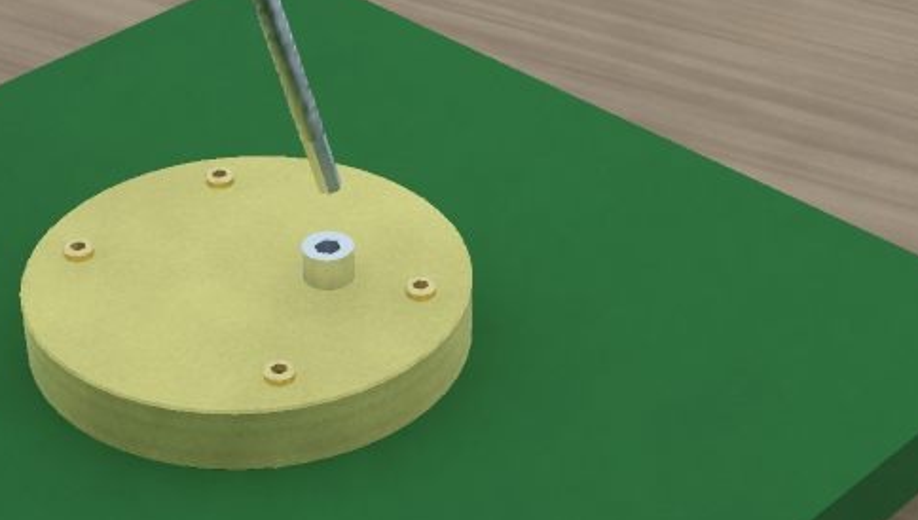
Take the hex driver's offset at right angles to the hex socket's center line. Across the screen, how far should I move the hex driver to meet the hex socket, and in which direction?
0.8 mm to the left

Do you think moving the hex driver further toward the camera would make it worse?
No

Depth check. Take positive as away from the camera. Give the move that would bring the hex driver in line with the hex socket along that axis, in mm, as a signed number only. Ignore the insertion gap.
-0.8

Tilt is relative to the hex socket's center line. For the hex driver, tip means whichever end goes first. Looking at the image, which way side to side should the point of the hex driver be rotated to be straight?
Left
